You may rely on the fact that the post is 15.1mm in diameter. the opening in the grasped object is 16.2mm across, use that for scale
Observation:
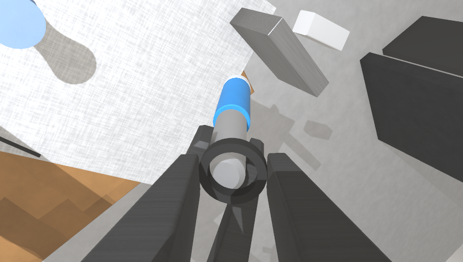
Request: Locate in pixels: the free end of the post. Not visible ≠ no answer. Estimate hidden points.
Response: x=223, y=176

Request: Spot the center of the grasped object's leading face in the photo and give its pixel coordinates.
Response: x=233, y=168

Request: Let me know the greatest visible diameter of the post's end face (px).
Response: 32 px

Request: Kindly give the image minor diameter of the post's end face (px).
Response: 28 px

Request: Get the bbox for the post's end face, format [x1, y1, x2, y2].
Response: [207, 162, 239, 190]

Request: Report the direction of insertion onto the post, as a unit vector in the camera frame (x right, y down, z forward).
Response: [0.05, -0.36, 0.93]

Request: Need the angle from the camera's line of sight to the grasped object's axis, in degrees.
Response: 29 deg

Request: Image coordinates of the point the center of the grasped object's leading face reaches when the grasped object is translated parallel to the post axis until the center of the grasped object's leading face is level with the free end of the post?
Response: x=233, y=166

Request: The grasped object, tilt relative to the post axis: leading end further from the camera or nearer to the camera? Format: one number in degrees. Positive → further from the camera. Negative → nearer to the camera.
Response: -2

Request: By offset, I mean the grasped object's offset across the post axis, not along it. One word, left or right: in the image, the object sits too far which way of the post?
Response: right

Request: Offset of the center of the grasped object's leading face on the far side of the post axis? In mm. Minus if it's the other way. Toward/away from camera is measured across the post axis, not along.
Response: -4.6

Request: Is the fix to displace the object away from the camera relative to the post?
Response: Yes
